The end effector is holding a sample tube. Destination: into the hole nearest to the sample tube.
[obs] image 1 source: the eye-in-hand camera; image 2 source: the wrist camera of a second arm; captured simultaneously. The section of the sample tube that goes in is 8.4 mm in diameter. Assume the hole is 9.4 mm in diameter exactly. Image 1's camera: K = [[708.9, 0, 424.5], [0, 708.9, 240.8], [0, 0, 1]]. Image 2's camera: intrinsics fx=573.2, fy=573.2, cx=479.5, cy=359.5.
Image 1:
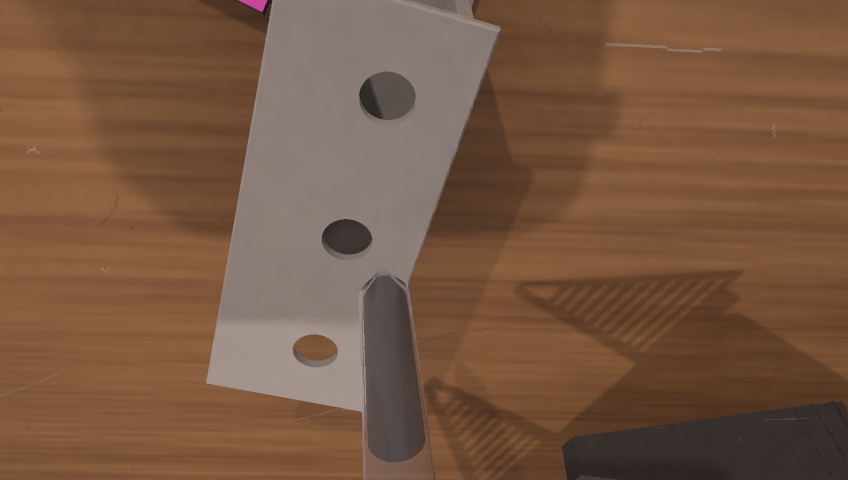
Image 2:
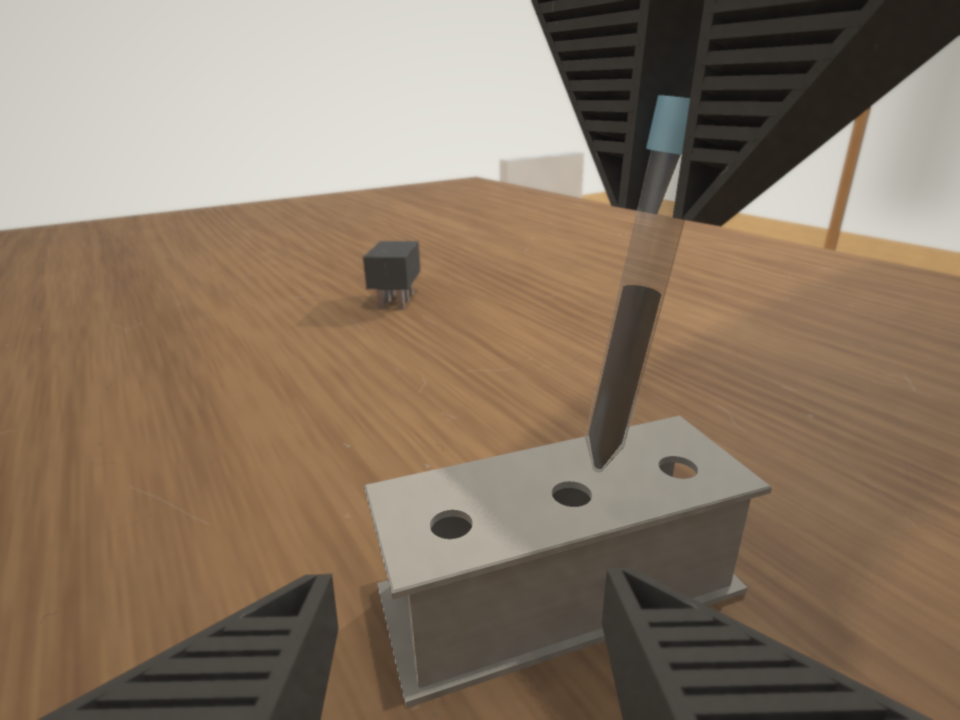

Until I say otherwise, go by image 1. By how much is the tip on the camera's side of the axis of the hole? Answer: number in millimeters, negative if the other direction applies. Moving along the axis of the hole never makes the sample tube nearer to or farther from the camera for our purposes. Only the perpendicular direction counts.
+1.0

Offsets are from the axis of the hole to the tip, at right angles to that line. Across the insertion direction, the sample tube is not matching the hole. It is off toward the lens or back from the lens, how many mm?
Toward the lens, 1.0 mm.

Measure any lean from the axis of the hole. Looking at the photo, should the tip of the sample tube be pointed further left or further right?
It should be pointed further right.

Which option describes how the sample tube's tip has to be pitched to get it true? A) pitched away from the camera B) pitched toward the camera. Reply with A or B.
B

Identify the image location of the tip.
(382, 274)

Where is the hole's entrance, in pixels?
(347, 240)

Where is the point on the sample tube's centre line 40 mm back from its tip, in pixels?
(396, 438)

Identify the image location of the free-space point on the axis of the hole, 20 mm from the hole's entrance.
(338, 310)

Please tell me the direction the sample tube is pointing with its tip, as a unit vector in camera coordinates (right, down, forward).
[-0.09, -0.47, 0.88]

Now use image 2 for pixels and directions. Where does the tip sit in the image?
(597, 469)

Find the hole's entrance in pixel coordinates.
(571, 493)

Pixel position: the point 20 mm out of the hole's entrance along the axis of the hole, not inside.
(576, 420)

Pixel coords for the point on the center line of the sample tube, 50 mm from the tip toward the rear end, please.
(654, 240)

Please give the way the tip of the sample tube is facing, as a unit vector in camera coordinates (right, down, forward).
[-0.12, 0.90, 0.42]

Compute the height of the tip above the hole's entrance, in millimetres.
10.8 mm

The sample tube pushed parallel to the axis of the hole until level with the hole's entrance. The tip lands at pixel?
(594, 509)

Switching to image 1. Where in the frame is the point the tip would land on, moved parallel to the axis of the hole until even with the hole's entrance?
(384, 238)

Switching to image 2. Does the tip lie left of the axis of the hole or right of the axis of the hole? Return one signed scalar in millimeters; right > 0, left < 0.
+5.3
